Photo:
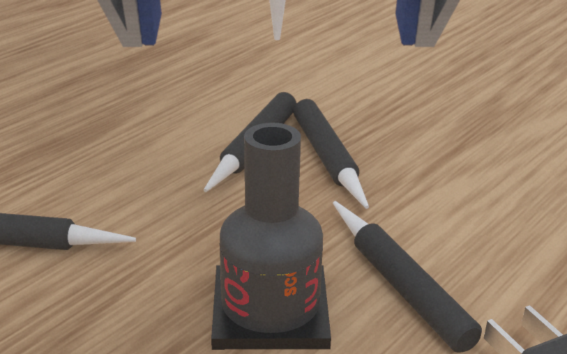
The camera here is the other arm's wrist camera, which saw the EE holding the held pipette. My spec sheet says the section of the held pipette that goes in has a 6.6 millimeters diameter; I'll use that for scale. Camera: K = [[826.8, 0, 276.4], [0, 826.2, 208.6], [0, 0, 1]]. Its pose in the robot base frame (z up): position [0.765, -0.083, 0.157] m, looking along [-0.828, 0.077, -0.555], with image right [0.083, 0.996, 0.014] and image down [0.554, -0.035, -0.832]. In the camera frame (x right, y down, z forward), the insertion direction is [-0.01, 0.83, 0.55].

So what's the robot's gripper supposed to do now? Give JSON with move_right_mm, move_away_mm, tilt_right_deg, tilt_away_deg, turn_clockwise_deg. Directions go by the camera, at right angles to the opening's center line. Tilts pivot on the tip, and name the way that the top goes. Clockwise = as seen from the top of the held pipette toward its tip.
{"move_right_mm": -0.8, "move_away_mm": -0.5, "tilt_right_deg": 0, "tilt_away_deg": 0, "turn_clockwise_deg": 0}
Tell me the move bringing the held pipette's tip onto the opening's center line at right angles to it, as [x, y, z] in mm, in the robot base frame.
[0.4, -0.8, 0.0]
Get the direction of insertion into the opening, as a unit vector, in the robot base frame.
[0.00, 0.00, -1.00]
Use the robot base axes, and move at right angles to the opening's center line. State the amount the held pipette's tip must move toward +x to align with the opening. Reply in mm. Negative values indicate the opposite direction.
0
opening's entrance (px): (272, 136)
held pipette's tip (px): (277, 39)
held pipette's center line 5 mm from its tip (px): (277, 18)
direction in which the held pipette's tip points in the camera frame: [-0.01, 0.83, 0.56]
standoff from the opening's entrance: 25 mm
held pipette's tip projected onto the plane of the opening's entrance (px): (275, 135)
